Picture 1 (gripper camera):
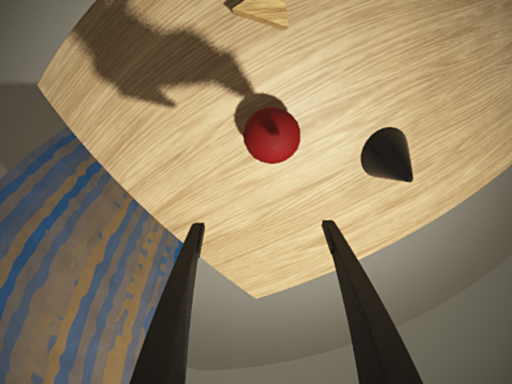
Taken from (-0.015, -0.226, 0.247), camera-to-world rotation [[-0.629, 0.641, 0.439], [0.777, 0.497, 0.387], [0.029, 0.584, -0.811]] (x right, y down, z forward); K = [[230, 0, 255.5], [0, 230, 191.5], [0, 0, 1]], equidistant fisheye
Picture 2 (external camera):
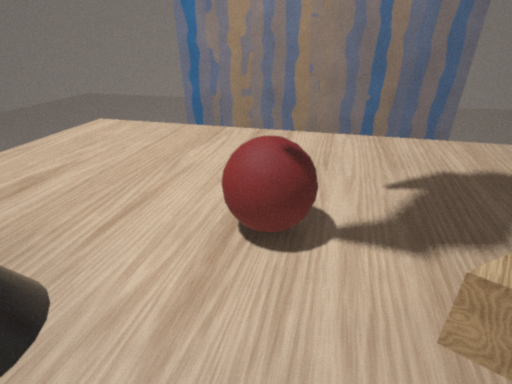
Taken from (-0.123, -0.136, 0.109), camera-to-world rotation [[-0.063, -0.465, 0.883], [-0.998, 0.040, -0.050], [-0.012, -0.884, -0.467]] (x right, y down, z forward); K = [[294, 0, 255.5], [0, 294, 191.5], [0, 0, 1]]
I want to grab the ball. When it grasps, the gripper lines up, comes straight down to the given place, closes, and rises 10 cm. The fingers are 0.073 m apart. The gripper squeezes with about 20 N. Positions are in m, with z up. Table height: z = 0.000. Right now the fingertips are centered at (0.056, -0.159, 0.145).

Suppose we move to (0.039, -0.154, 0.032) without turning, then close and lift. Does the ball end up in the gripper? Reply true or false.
true

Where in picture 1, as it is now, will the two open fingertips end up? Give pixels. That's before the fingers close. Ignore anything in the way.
(235, 137) and (307, 137)

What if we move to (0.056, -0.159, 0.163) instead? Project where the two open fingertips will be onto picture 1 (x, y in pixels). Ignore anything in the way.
(200, 247) and (328, 243)

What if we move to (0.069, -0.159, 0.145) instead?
(194, 236) and (306, 234)
